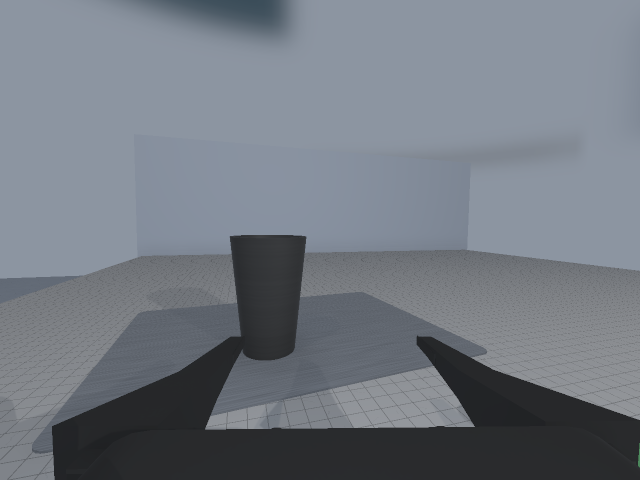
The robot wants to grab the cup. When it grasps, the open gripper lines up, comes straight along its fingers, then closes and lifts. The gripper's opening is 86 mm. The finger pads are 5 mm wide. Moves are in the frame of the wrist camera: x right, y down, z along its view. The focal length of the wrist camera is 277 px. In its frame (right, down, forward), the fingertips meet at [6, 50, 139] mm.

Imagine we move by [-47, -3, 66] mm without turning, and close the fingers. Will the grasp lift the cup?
No

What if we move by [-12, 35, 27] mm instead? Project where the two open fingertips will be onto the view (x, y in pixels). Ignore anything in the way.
[237, 382] and [381, 381]

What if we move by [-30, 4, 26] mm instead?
[206, 331] and [351, 331]

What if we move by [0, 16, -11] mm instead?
[238, 385] and [425, 384]

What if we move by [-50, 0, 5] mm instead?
[151, 336] and [318, 336]
